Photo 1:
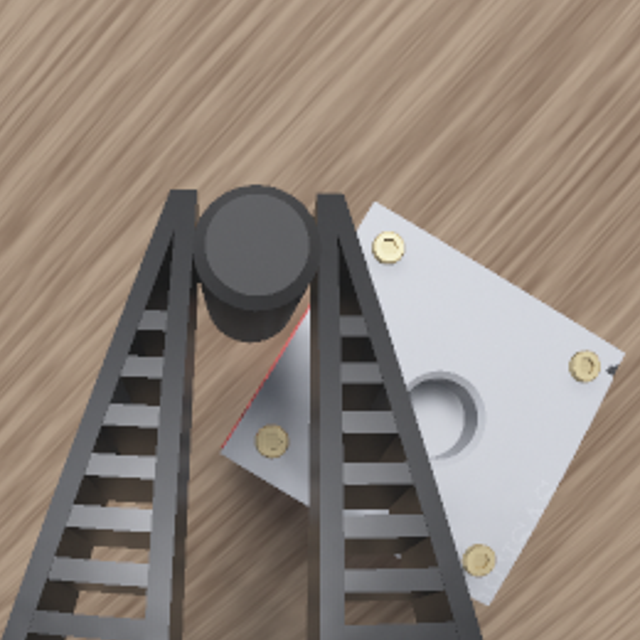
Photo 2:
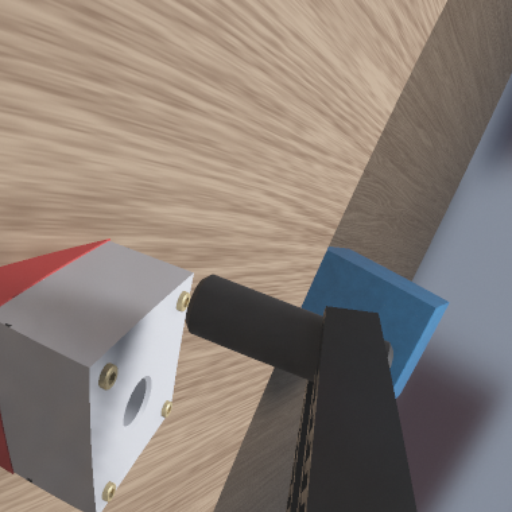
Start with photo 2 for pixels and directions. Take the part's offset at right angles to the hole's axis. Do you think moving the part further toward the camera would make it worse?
Yes
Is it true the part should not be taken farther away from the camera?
No
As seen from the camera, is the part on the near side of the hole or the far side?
near
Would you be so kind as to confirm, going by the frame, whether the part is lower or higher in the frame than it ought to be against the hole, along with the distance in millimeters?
Higher, 25.0 mm
